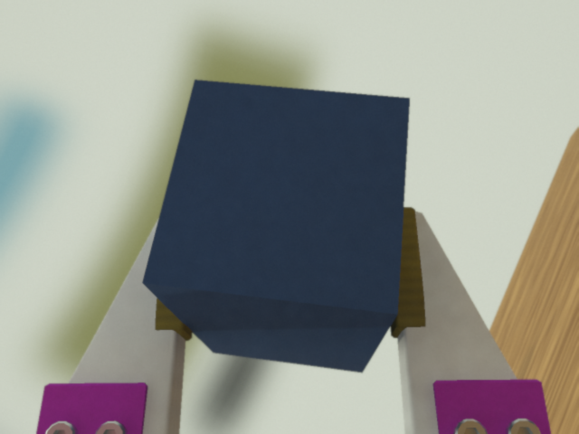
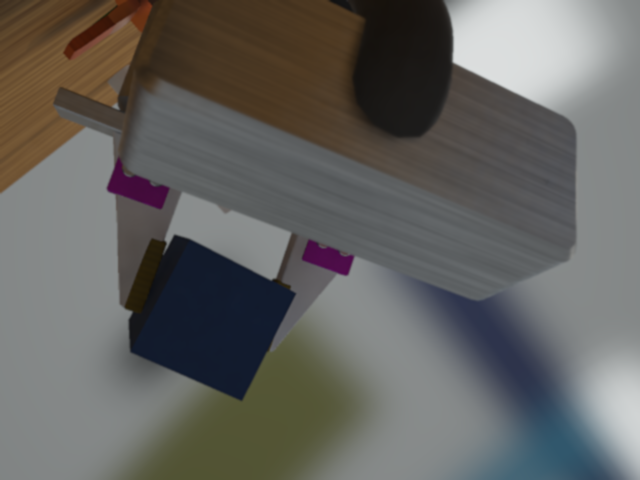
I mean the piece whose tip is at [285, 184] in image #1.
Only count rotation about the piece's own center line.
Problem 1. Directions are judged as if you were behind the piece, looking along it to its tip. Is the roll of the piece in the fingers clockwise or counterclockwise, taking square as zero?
counterclockwise

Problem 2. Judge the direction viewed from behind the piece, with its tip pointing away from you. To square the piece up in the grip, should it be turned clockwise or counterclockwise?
clockwise

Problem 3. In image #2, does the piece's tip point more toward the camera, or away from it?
toward

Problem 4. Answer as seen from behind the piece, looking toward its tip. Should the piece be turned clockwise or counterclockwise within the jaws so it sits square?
clockwise
